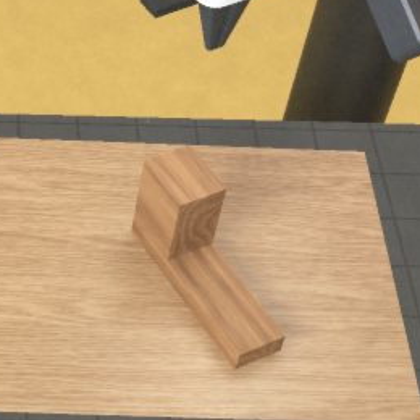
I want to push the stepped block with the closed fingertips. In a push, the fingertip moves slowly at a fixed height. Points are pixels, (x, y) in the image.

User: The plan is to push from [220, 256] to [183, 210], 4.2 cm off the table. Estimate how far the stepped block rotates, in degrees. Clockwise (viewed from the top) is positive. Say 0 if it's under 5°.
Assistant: 0

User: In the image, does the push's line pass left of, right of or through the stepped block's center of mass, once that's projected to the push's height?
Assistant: Through it

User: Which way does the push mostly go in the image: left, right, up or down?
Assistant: up
